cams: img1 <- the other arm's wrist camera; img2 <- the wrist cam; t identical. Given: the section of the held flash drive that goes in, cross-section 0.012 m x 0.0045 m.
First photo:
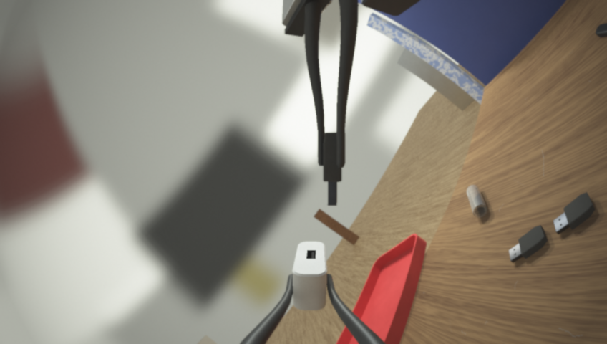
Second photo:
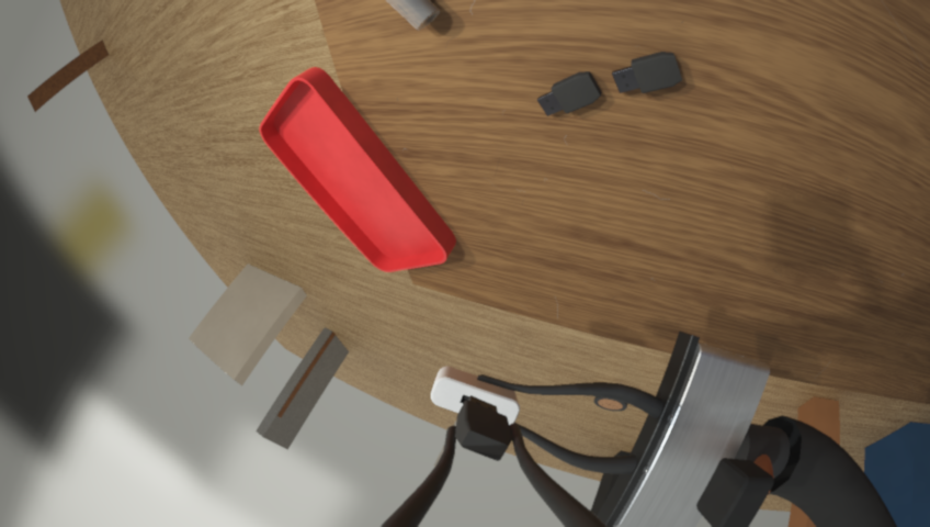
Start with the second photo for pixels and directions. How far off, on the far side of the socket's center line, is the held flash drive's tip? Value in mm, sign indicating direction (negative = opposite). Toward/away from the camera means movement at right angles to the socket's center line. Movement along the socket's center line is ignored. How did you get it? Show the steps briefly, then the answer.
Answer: The second photo: tip at (481, 405), socket at (473, 402)
The first photo: tip at (332, 203), socket at (311, 254)
Let g be the gap along the axis, d the offset away from the second photo's camera, and s the offset to the right in the second photo
s ≈ 3.7 mm
In the second photo it looks 1.1 mm out along the axis: 0.38 g + 0.93 d - 0.03 s = 1.1
In the first photo it looks 25.7 mm out along the axis: 0.92 g - 0.14 d - 0.37 s = 25.7
Solving: g = 27.9 mm, d = -10.1 mm
Answer: -10.1
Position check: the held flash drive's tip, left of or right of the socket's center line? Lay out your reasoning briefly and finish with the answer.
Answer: Tip at (481, 405), socket at (473, 402)
Gap along the axis ≈ 28.0 mm
Pushed straight in, it lands at (480, 383)
Its miss has a component of 7.6 px right
Scale that way ≈ 2.06 px/mm
Offset = 7.6 / 2.06 = 3.7 mm
Answer: Right
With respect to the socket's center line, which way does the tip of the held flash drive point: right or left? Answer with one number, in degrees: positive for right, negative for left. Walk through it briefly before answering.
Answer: Tip at (481, 405)
30 mm back along its center line: (484, 438)
If it were straight, that would be at (483, 438)
The difference has a component of 0.5 px right
At about 3.03 px/mm, that's 0.5 / 3.03 = 0.2 mm
Its rear end leans asin(0.2 / 30) = 0° that way
Answer: 0
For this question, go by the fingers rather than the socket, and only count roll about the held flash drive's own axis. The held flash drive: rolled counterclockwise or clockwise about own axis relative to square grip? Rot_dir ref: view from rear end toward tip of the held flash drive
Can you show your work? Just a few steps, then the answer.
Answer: Across its tip, its midline runs from (468, 399) to (494, 410)
Square in the fingers, that would run from (466, 405) to (496, 404)
So it's rolled about 28° clockwise
Answer: Clockwise
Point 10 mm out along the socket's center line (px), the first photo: (311, 236)
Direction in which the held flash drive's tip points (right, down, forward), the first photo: [0.00, 1.00, 0.05]
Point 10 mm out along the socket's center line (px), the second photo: (473, 410)
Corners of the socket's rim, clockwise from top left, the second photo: (462, 394), (486, 402), (483, 410), (459, 402)
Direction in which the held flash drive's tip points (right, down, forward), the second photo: [0.00, 0.01, 1.00]
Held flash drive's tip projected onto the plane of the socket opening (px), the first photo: (331, 254)
